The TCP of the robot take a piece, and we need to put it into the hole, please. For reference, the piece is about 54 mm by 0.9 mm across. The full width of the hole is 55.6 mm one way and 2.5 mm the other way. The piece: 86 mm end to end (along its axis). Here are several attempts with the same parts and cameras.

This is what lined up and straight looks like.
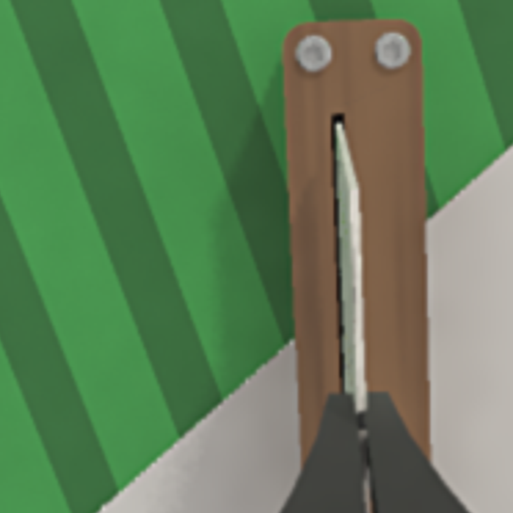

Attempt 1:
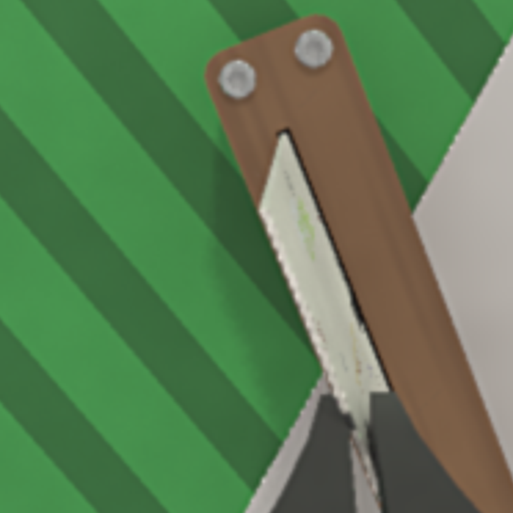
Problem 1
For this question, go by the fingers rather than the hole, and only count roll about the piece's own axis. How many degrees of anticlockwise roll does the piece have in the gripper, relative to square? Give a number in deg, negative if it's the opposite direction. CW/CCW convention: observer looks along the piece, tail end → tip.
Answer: 19
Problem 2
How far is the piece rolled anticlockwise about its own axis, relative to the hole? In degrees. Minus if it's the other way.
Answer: 0
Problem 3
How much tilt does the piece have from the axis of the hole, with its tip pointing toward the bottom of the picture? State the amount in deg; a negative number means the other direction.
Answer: 0
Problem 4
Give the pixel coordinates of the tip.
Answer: (340, 275)
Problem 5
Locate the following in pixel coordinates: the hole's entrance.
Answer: (340, 275)
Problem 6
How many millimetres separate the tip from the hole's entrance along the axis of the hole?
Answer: Hard to tell when looking along the axis: probably 0 to 5 mm. A side view would help.

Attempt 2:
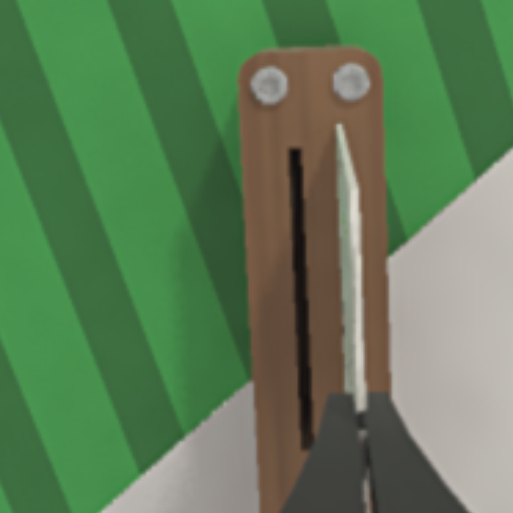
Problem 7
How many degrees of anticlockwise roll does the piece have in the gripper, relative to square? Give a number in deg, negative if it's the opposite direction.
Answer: 0
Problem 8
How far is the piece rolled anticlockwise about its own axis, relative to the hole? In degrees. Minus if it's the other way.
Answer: 0
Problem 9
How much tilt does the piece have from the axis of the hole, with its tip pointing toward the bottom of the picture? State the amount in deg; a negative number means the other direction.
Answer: 0
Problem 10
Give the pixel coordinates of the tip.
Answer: (343, 275)
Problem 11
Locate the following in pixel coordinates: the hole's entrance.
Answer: (301, 302)
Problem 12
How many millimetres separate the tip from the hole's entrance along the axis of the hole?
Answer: Hard to tell when looking along the axis: probably 0 to 5 mm. A side view would help.

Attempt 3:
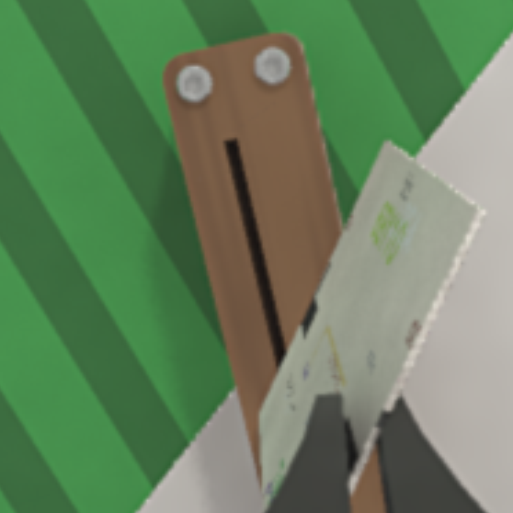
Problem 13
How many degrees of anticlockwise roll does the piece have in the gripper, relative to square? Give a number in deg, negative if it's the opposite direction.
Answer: -27
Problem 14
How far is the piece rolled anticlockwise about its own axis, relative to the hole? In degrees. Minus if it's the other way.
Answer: -37
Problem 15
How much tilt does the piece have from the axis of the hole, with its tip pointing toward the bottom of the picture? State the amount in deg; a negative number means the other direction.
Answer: 0
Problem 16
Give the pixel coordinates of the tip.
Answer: (323, 280)
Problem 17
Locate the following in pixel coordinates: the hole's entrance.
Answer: (265, 290)
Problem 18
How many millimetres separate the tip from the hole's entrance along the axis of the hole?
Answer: Hard to tell when looking along the axis: probably 0 to 8 mm. A side view would help.

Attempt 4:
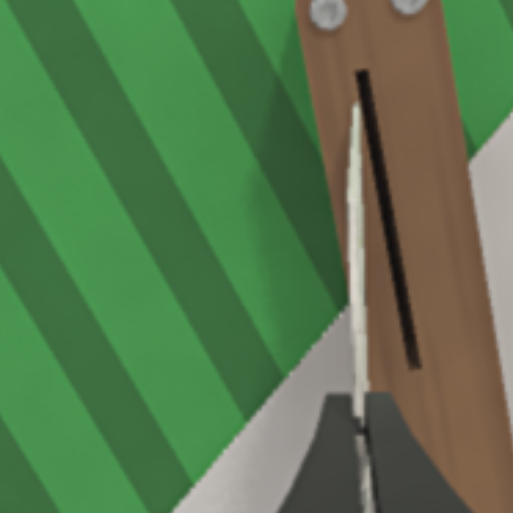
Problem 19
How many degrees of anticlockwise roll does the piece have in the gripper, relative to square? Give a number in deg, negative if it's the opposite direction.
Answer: 0
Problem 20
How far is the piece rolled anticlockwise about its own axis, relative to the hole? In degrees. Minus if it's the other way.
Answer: -9
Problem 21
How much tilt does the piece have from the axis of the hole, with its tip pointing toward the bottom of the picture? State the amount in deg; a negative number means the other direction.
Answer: -1
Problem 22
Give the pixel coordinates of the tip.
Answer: (361, 257)
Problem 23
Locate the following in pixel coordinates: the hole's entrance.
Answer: (389, 224)
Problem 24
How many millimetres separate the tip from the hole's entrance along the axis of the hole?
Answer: Hard to tell when looking along the axis: probably 0 to 9 mm. A side view would help.

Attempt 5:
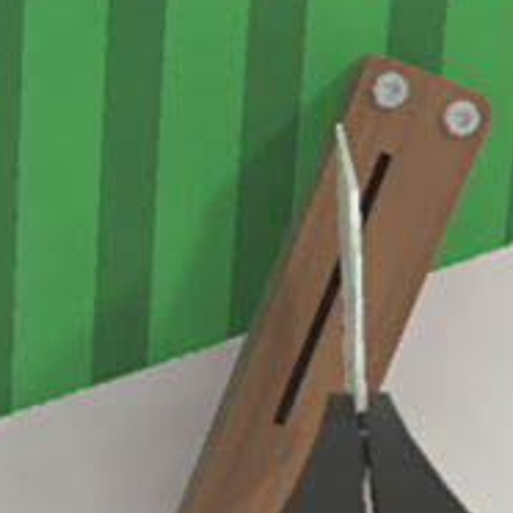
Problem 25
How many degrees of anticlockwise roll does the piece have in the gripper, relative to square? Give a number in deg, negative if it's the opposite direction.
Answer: 0
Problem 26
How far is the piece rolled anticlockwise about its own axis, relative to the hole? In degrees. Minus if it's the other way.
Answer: 24
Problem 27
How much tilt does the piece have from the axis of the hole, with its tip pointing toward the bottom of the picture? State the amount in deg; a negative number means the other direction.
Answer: 0
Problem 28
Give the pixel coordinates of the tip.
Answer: (343, 275)
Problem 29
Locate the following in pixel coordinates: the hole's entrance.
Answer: (331, 291)
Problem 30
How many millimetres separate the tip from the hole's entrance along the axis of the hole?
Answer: Hard to tell when looking along the axis: probably 0 to 16 mm. A side view would help.

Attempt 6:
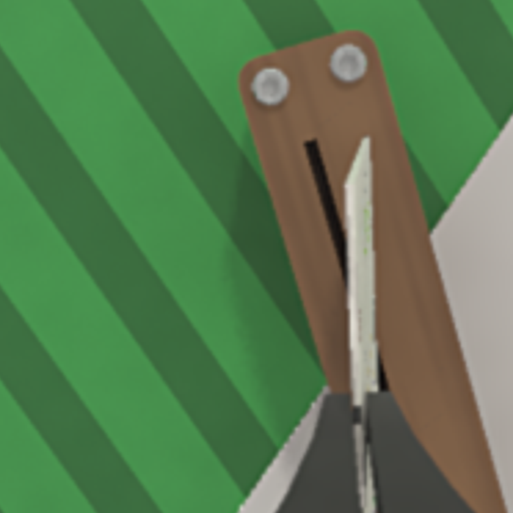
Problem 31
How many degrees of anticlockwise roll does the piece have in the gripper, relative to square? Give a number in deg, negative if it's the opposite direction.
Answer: 0
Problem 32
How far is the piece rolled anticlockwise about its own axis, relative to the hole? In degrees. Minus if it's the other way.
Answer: -14
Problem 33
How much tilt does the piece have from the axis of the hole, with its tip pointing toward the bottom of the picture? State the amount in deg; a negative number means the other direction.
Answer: 1
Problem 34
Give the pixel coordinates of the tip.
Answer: (371, 288)
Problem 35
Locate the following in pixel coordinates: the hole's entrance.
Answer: (353, 290)
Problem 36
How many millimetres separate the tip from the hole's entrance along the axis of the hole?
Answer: Hard to tell when looking along the axis: probably 0 to 6 mm. A side view would help.

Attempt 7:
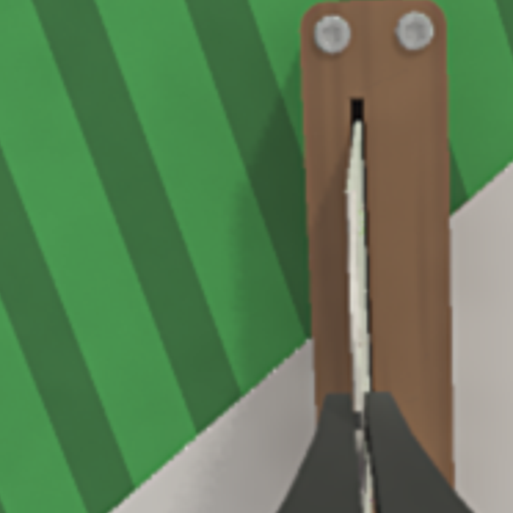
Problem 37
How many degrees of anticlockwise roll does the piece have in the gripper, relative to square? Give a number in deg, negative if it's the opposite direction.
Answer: 0
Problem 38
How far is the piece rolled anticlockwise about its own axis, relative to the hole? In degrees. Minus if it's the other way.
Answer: 0
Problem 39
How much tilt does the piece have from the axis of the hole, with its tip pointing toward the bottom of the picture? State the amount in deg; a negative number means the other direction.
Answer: 0
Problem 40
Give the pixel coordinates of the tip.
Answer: (363, 274)
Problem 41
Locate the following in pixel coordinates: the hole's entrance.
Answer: (361, 255)
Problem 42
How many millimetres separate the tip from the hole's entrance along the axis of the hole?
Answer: Hard to tell when looking along the axis: probably 0 to 5 mm. A side view would help.
